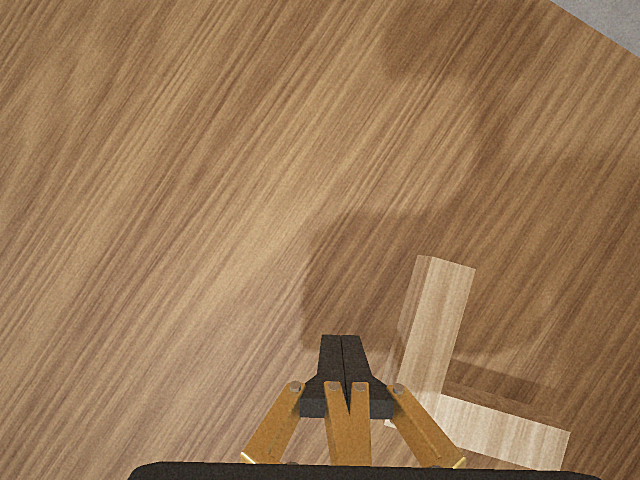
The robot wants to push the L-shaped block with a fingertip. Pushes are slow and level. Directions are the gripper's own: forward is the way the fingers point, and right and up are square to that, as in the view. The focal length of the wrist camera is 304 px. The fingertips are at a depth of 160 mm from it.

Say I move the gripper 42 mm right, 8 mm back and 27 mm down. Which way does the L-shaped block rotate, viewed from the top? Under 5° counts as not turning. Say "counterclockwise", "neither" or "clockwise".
counterclockwise

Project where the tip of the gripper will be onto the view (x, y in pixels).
[419, 398]

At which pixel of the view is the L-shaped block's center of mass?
[450, 375]

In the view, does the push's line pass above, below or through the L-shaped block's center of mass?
Below it
